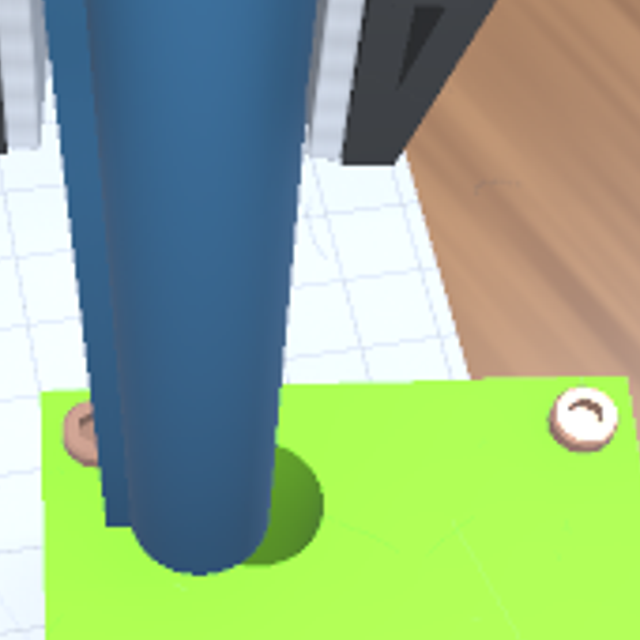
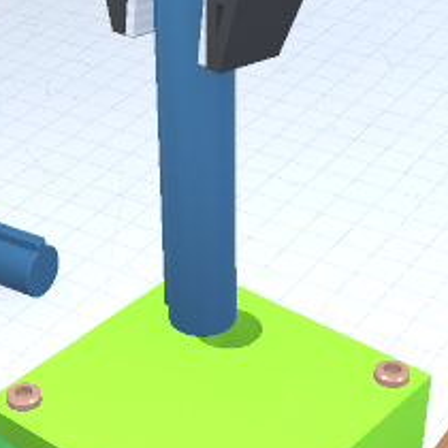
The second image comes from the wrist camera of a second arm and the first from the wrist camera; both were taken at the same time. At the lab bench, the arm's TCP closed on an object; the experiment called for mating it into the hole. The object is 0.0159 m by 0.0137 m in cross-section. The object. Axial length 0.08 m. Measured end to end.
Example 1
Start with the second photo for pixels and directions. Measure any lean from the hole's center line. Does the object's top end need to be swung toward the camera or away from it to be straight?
The top end needs to be swung toward the camera.
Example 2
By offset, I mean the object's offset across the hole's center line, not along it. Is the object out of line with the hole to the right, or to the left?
left
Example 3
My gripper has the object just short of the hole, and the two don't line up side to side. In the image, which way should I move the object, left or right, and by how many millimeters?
Right, 5 mm
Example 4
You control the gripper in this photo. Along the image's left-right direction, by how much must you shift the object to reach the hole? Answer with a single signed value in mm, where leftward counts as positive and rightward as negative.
-5 mm
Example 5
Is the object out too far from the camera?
Yes
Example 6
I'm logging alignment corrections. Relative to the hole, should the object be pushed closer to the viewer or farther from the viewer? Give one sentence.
It should be pushed closer to the viewer.
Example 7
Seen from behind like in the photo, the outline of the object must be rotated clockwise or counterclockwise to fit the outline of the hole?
counterclockwise
